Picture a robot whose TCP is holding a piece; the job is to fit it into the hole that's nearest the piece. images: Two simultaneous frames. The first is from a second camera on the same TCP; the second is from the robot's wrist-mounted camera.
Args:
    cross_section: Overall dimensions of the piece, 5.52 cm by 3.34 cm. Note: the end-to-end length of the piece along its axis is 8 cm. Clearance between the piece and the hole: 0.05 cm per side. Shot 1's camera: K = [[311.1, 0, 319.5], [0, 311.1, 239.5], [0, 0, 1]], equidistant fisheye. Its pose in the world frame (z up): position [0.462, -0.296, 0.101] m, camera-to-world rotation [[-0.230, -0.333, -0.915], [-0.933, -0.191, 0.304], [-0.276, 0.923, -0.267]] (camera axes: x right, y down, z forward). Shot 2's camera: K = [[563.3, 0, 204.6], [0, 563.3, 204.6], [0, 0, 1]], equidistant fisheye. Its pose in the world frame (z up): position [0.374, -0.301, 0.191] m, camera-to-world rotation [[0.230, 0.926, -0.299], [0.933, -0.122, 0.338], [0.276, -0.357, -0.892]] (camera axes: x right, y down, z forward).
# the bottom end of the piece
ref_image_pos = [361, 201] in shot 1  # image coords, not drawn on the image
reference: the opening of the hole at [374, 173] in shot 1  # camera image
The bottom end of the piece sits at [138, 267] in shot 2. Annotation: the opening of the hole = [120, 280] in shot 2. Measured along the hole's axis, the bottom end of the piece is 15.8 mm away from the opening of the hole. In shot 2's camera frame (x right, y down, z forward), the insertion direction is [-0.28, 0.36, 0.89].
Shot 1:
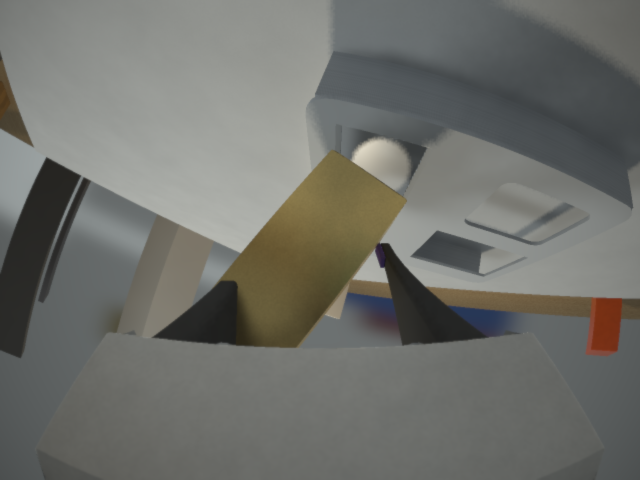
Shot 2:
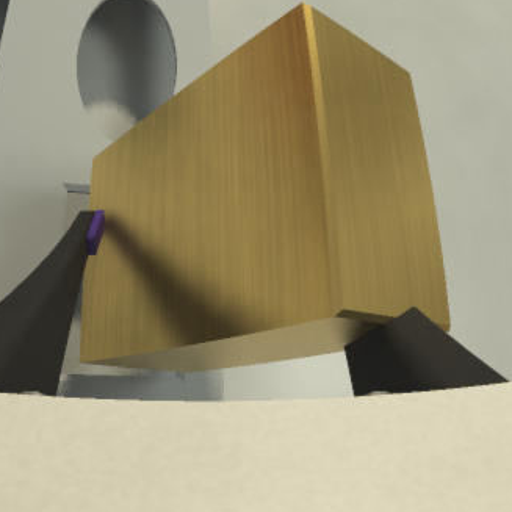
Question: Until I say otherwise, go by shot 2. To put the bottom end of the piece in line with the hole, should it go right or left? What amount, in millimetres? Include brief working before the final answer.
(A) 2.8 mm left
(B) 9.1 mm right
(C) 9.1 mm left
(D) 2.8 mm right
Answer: Leading end at [138, 267], hole at [120, 280]
Gap along the axis ≈ 15.8 mm
Pushed straight in, it lands at [129, 280]
Its miss has a component of 9.4 px right
Scale that way ≈ 3.32 px/mm
Offset = 9.4 / 3.32 = 2.8 mm
Final answer: A

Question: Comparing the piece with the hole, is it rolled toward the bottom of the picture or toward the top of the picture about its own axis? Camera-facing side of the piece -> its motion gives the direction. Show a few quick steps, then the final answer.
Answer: Across its leading end, its midline runs from [135, 365] to [141, 178]
Matched to the hole, that would run from [138, 365] to [139, 177]
So it's rolled about 2° toward the top of the picture
Final answer: Up

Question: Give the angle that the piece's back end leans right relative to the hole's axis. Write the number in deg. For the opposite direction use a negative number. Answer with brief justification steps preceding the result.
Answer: Leading end at [138, 267]
50 mm back along its center line: [266, 215]
If it were straight, that would be at [182, 200]
The difference has a component of 89.9 px right
At about 4.84 px/mm, that's 89.9 / 4.84 = 18.6 mm
Its back end leans asin(18.6 / 50) = 22° that way, so its leading end points left
Final answer: 22

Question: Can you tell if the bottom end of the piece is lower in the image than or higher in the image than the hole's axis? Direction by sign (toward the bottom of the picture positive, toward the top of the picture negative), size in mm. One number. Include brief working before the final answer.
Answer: Leading end at [138, 267], hole at [120, 280]
Gap along the axis ≈ 15.8 mm
Pushed straight in, it lands at [129, 280]
Its miss has a component of 0.9 px toward the top of the picture
Scale that way ≈ 3.25 px/mm
Offset = 0.9 / 3.25 = 0.3 mm
Final answer: -0.3
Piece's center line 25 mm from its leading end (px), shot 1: [326, 245]
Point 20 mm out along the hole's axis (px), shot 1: [365, 211]
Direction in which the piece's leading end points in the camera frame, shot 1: [0.61, -0.76, 0.21]
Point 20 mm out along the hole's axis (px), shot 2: [130, 263]
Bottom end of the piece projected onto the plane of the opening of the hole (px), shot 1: [368, 171]

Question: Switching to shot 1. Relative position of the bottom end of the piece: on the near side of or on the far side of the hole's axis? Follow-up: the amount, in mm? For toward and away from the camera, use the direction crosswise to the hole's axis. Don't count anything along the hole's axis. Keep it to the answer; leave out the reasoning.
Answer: 0.2 mm to the far side
